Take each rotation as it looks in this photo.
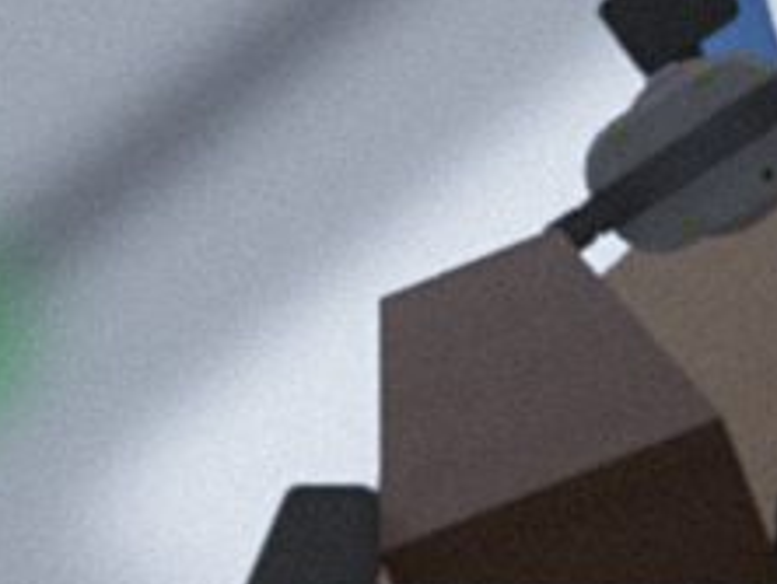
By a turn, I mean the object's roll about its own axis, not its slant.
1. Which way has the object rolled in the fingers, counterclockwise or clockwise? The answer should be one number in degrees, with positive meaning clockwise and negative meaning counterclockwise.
-22
